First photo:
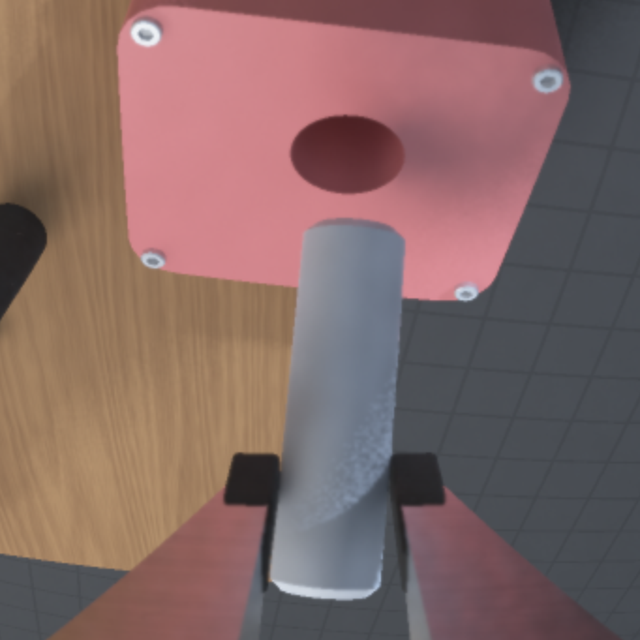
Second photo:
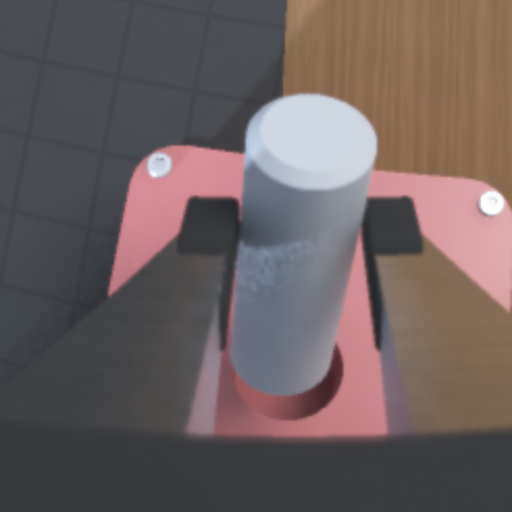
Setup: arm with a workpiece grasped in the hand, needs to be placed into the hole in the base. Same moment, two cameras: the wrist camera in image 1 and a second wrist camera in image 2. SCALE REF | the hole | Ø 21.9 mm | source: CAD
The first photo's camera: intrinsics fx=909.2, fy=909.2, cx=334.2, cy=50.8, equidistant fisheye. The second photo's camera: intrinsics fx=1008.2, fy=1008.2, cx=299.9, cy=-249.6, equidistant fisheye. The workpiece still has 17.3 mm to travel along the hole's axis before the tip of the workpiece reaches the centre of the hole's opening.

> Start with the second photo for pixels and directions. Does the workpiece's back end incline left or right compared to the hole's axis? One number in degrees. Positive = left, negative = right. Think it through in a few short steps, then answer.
Tip at (280, 357)
50 mm back along its center line: (304, 193)
If it were straight, that would be at (287, 325)
The difference has a component of 17.8 px right
At about 7.15 px/mm, that's 17.8 / 7.15 = 2.5 mm
Its back end leans asin(2.5 / 50) = 3° that way, so its tip points left
Final answer: -3

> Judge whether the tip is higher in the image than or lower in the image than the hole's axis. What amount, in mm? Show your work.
Tip at (280, 357), hole at (287, 368)
Gap along the axis ≈ 17.3 mm
Pushed straight in, it lands at (278, 365)
Its miss has a component of 2.6 px up in the image
Scale that way ≈ 4.78 px/mm
Offset = 2.6 / 4.78 = 0.5 mm
Final answer: Higher, 0.5 mm

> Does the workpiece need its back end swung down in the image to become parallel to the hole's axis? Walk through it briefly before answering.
Tip at (280, 357)
50 mm back along its center line: (304, 193)
If it were straight, that would be at (287, 325)
The difference has a component of 138.1 px up in the image
At about 6.73 px/mm, that's 138.1 / 6.73 = 20.5 mm
Its back end leans asin(20.5 / 50) = 24° that way, so its tip points down in the image
Final answer: Yes

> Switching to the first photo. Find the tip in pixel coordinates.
(355, 229)

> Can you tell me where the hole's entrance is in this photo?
(347, 156)

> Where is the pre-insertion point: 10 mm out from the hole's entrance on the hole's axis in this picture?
(345, 195)

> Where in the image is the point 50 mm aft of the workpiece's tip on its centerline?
(331, 513)

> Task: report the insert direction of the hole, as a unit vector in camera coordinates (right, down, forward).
[0.04, -0.64, 0.77]

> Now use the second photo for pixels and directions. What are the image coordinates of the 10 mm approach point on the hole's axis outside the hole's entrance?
(289, 364)

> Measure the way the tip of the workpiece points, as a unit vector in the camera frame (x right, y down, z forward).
[-0.08, 0.90, 0.43]

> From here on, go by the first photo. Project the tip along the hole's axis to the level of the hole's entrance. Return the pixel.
(357, 158)
